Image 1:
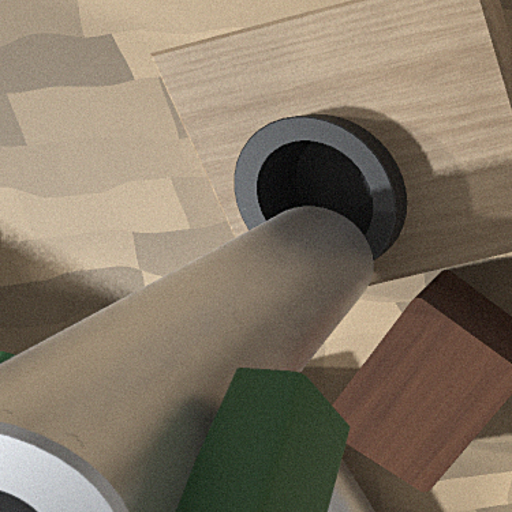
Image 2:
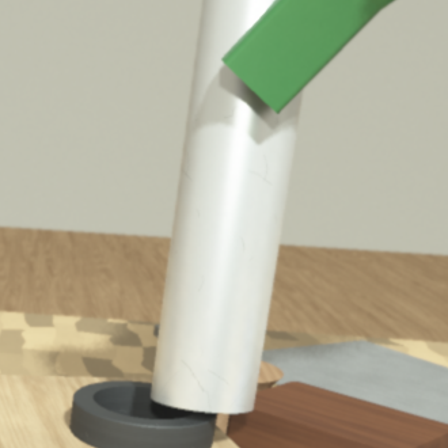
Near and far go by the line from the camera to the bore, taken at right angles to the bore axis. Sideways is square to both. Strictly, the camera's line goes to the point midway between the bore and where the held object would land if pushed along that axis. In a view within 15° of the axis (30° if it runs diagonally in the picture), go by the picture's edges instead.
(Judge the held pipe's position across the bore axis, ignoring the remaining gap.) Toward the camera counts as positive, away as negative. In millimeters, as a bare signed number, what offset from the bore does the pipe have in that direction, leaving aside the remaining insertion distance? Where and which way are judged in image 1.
-7.5
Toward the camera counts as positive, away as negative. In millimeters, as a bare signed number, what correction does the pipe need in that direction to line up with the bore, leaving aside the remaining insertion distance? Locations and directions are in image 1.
7.5
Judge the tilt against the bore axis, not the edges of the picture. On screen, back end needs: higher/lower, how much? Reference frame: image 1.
Higher, 3°
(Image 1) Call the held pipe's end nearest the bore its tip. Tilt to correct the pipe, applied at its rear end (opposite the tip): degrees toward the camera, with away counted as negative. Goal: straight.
-7°
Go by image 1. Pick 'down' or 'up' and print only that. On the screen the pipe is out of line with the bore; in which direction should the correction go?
up
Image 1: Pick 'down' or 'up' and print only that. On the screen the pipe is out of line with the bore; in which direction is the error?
down
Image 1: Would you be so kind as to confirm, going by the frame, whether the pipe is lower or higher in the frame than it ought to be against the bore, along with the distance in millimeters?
Lower, 13.4 mm
